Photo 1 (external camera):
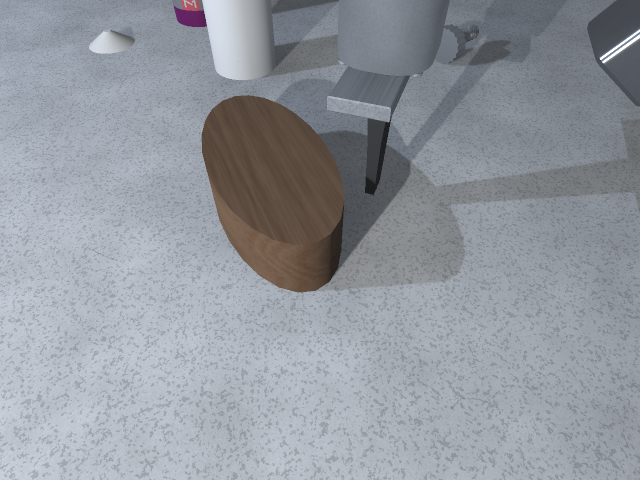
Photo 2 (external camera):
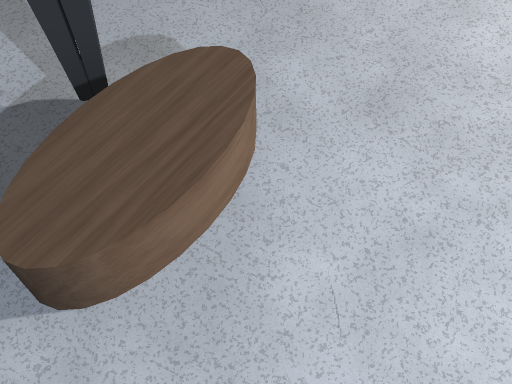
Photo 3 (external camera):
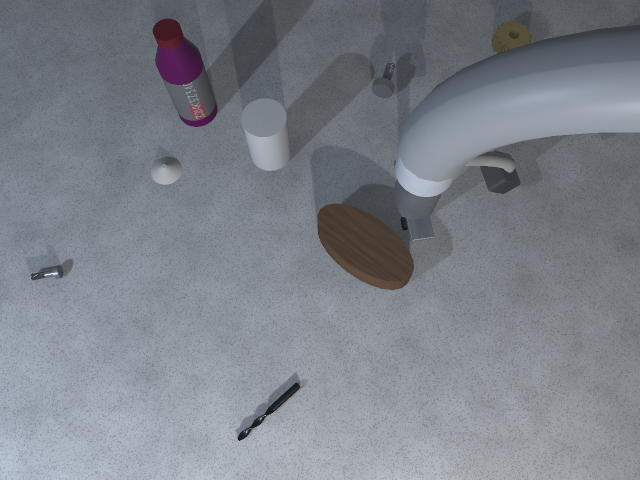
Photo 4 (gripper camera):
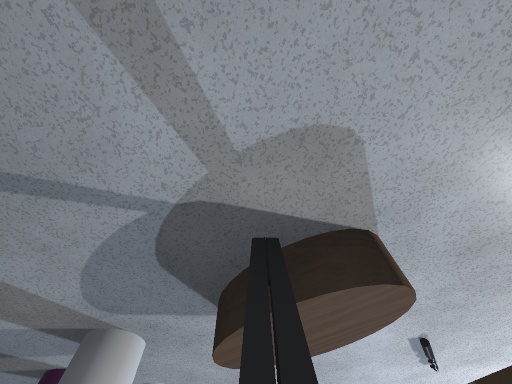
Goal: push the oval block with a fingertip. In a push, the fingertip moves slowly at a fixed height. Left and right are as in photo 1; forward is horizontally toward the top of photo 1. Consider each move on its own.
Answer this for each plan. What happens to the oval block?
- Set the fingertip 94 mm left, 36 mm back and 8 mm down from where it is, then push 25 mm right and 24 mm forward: It slides along with almost no turn.
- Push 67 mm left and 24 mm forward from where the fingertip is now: It slides, and turns counterclockwise by about 30° (seen from above).
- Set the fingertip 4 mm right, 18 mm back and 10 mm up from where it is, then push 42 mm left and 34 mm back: It slides, and turns clockwise by about 15° (seen from above).
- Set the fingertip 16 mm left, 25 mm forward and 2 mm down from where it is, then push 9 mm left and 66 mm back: It slides, and turns clockwise by about 10° (seen from above).
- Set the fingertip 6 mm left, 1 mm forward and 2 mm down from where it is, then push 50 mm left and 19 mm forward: It slides, and turns counterclockwise by about 20° (seen from above).
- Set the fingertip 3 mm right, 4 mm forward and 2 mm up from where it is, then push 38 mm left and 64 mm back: It slides, and turns clockwise by about 15° (seen from above).
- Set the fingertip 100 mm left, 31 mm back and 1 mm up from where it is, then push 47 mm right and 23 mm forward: It slides, and turns counterclockwise by about 10° (seen from above).
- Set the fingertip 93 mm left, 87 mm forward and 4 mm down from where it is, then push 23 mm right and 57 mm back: It slides along with almost no turn.
